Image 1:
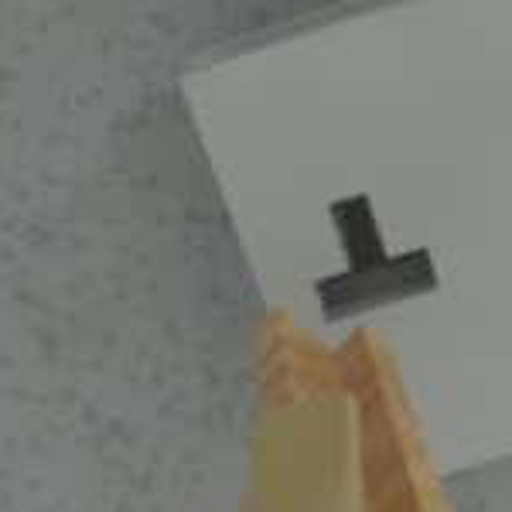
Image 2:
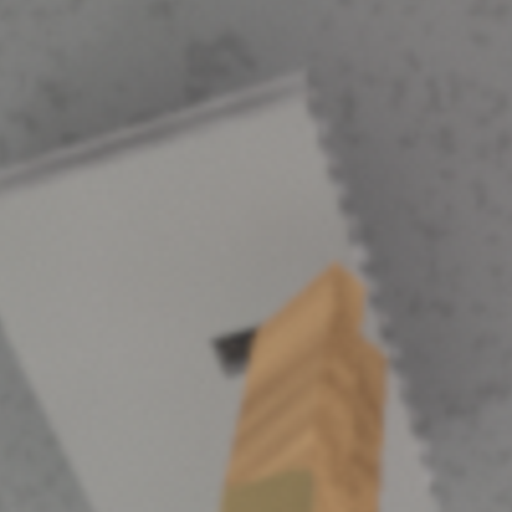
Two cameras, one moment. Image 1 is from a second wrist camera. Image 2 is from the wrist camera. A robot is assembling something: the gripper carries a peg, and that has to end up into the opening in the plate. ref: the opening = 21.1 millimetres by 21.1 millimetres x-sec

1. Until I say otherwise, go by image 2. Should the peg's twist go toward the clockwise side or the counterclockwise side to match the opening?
clockwise
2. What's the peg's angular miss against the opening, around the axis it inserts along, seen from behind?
28 degrees counterclockwise
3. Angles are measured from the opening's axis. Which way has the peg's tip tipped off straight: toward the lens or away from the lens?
Toward the lens, by 6°.
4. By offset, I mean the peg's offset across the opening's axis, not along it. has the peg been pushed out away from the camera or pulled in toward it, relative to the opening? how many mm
pulled in toward the camera, 14.6 mm
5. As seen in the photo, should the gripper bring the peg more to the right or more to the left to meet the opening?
It should bring it more to the left.
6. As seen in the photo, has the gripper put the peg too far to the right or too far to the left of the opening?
It has put it too far to the right.
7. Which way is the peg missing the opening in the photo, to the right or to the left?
It's missing it to the right.
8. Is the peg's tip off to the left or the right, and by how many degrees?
The right, 3°
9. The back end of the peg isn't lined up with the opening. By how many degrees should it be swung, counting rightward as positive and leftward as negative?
+3°
